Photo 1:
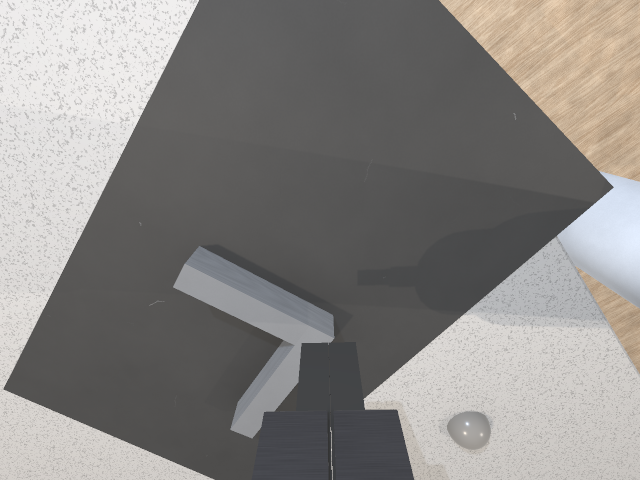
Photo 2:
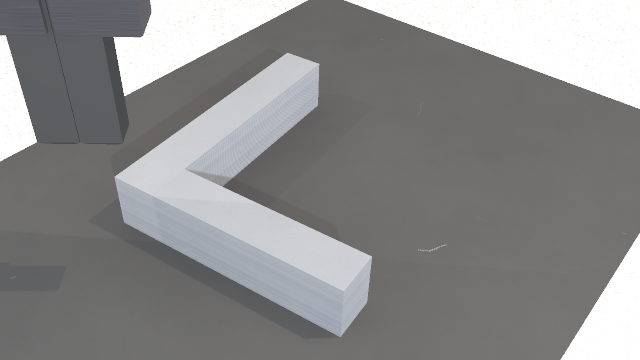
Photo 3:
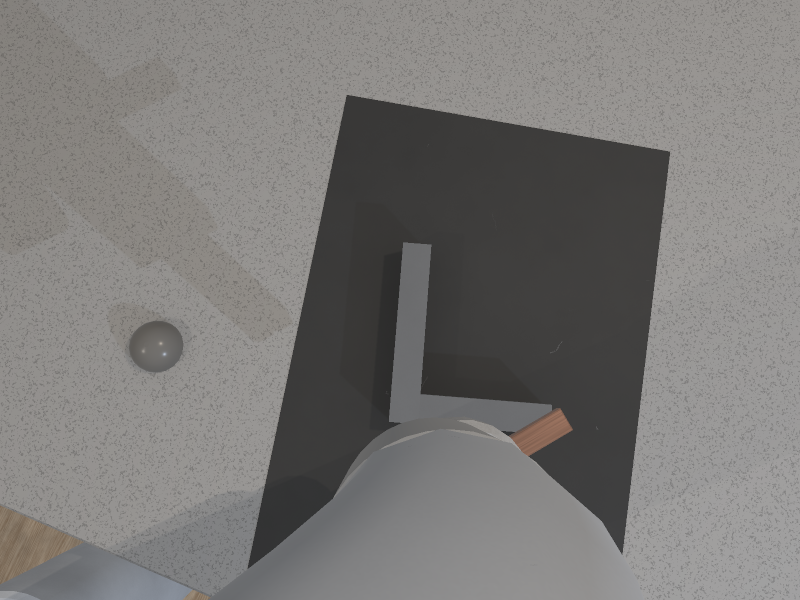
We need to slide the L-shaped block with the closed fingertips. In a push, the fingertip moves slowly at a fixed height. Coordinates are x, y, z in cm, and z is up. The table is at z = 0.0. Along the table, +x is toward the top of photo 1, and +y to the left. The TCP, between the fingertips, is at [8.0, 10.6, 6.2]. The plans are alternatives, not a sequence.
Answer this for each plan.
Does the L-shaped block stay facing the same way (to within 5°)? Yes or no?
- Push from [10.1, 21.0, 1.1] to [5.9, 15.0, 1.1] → No
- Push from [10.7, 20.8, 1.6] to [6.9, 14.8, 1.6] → No
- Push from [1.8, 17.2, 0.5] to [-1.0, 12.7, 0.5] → No
